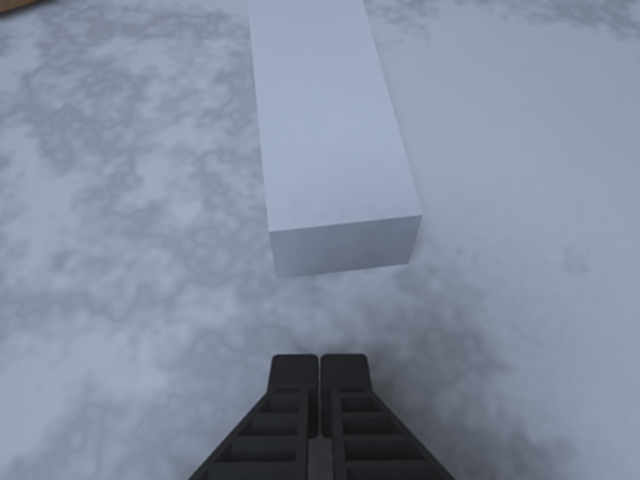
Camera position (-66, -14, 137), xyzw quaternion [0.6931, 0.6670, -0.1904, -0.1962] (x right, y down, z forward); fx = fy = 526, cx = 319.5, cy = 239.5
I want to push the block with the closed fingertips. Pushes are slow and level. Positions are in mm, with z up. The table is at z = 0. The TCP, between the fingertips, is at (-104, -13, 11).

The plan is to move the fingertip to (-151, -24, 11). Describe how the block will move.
It slides, and turns clockwise by about 10° (seen from above).
